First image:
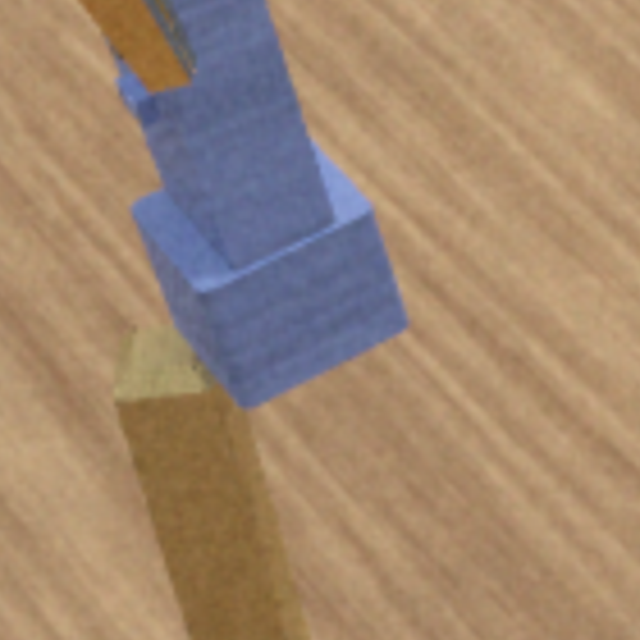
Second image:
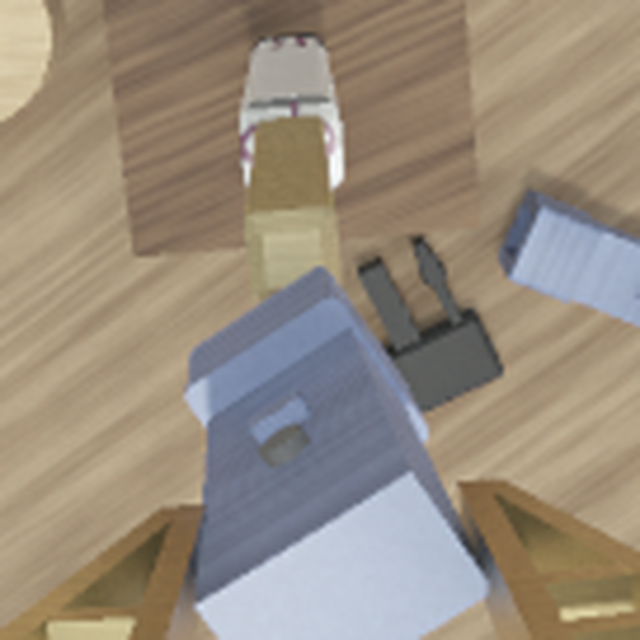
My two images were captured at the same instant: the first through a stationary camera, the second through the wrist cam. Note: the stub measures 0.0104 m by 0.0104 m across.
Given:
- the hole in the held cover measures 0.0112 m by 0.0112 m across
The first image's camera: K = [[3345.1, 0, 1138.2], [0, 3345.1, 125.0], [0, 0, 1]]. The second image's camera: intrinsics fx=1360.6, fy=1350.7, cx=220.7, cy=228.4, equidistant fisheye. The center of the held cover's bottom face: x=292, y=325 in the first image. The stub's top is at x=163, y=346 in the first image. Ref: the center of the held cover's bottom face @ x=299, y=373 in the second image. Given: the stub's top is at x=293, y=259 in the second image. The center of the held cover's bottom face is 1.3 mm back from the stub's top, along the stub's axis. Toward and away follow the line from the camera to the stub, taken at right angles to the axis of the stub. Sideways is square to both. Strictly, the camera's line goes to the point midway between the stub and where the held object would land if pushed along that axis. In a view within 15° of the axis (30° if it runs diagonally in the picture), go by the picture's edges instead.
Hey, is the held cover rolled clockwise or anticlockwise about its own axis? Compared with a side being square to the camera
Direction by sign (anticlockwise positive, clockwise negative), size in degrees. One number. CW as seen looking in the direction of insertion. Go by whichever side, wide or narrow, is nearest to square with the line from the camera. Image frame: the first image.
13
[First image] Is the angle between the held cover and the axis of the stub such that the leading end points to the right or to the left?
Right
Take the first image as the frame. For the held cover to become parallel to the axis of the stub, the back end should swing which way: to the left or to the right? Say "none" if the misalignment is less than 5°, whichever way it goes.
none
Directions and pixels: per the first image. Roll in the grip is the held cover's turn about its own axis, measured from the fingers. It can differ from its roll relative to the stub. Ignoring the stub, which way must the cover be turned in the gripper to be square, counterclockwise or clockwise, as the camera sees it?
It must be turned clockwise in the gripper.
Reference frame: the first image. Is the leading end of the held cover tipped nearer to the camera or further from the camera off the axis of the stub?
Nearer
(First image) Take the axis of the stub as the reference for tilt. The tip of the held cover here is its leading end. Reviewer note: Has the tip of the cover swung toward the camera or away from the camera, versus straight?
The tip has swung 4° toward the camera.
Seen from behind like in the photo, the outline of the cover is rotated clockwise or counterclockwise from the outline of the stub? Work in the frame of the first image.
counterclockwise
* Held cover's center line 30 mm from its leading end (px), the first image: x=209, y=90
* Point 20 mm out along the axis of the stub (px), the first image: x=119, y=198
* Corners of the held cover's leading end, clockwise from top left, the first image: x=171, y=323, x=336, y=241, x=415, y=328, x=245, y=415
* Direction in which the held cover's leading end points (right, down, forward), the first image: [0.11, 0.79, 0.61]
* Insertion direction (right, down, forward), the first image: [0.03, 0.76, 0.65]
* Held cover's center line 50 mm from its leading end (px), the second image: x=335, y=550
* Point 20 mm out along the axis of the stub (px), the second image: x=294, y=316
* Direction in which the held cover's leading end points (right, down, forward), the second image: [0.00, -0.18, 0.98]
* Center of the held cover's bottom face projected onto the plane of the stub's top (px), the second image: x=299, y=369
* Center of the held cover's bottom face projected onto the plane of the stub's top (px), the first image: x=294, y=334
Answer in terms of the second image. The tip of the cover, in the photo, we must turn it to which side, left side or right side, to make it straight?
right
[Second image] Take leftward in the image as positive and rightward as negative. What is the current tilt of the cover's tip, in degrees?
3°
